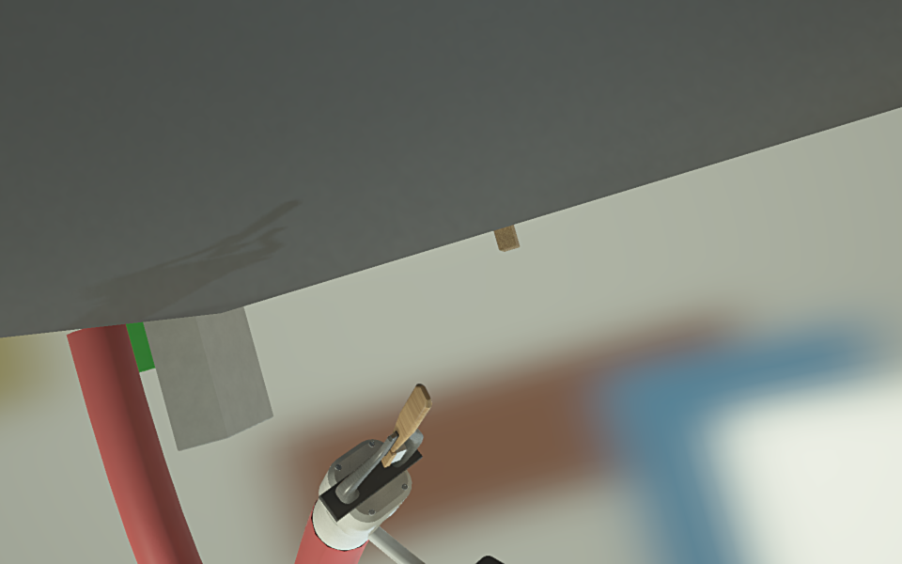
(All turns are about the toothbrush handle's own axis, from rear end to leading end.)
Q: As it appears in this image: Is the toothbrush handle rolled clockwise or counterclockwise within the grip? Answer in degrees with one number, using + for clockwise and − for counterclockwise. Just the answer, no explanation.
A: +15
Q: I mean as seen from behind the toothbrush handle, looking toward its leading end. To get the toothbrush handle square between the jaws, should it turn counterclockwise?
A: No
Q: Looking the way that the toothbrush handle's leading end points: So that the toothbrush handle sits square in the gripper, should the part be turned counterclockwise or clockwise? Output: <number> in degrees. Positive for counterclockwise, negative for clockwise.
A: -15
